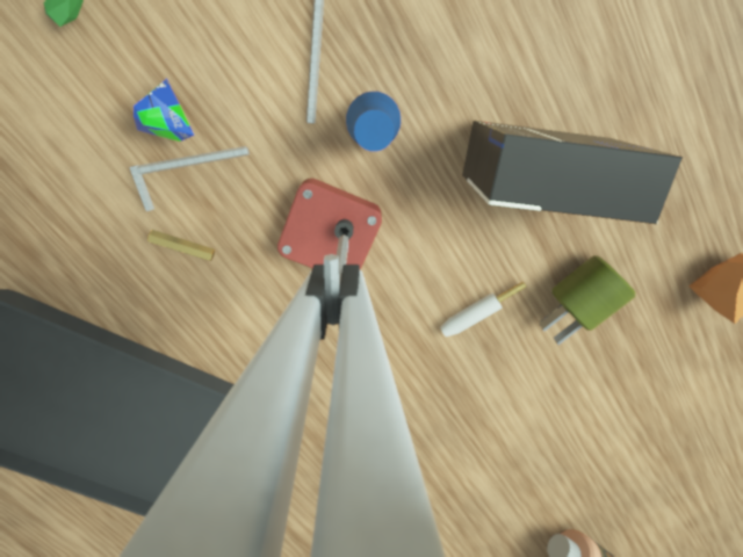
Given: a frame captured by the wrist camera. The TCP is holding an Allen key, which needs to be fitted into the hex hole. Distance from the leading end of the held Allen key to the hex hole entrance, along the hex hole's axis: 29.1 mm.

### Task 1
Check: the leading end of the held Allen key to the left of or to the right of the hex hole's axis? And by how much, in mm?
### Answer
Right, 0.5 mm

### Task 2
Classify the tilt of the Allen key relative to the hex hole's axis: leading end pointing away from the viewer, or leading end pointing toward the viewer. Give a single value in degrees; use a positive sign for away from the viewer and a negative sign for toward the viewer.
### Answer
-4.7

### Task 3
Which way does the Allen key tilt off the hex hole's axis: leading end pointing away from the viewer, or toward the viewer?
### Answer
Toward

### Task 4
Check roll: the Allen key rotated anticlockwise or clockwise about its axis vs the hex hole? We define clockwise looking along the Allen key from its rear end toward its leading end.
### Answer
Anticlockwise

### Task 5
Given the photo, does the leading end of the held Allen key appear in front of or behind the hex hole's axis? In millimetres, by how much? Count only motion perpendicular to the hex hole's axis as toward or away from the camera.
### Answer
In front, 6.3 mm

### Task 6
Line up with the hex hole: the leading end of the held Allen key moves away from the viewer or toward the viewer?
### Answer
Away
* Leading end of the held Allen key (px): (343, 239)
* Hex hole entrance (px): (344, 231)
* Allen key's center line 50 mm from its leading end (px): (335, 300)
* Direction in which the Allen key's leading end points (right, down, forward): [0.00, -0.47, 0.88]
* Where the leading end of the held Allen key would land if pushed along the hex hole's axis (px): (347, 220)
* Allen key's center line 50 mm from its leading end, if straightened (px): (336, 289)
